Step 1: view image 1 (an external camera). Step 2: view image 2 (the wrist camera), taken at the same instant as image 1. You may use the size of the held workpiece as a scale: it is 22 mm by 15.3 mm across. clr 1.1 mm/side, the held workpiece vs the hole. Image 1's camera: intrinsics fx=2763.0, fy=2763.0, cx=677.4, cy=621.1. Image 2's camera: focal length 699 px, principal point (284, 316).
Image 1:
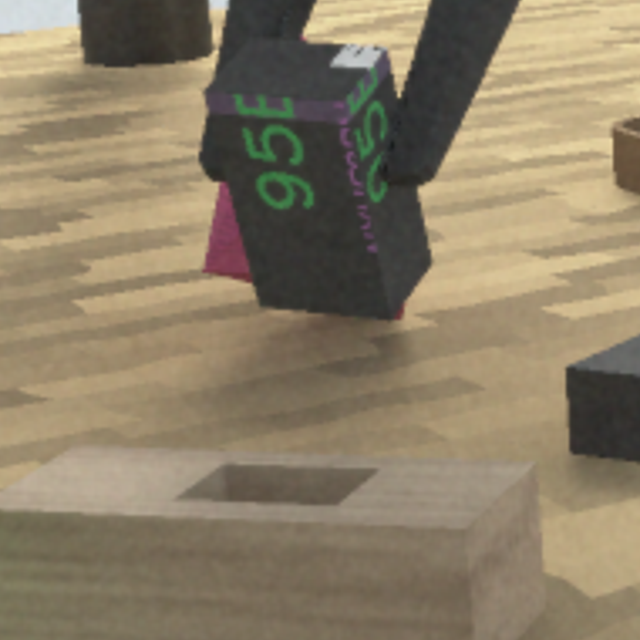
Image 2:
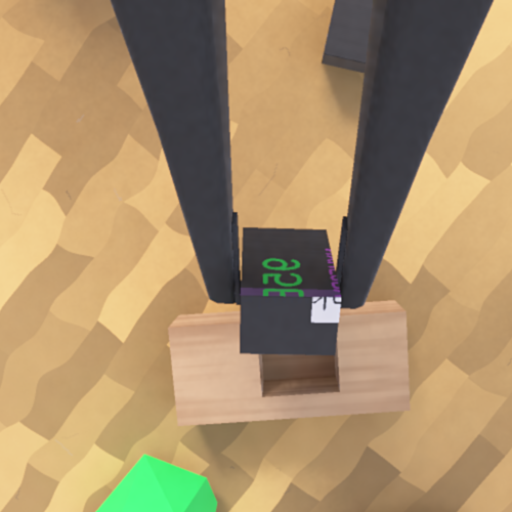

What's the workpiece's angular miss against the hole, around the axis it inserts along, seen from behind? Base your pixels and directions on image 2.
6 degrees clockwise
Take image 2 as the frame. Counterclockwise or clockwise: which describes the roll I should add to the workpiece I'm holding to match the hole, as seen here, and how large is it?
Counterclockwise, 6°.
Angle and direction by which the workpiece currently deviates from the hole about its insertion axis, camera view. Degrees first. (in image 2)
6° clockwise
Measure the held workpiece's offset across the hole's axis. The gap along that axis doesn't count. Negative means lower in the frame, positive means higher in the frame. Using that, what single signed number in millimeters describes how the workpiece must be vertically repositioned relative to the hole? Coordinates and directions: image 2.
-36 mm
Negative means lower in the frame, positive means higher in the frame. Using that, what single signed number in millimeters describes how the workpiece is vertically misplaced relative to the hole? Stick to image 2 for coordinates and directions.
+36 mm
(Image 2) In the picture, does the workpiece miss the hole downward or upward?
It misses upward in the picture.
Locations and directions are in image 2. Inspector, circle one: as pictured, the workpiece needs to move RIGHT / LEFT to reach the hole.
Right
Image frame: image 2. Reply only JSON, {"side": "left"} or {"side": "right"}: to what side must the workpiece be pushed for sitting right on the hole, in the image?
{"side": "right"}
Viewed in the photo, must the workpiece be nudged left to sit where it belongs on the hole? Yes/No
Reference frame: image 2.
No
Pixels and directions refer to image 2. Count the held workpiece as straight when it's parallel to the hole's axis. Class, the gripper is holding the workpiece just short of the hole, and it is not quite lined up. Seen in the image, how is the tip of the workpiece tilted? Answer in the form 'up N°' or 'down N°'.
up 21°
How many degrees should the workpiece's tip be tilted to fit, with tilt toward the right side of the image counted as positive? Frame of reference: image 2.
2°
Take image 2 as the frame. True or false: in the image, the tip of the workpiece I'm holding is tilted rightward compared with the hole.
False
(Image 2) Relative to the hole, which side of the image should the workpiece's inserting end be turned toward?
Right
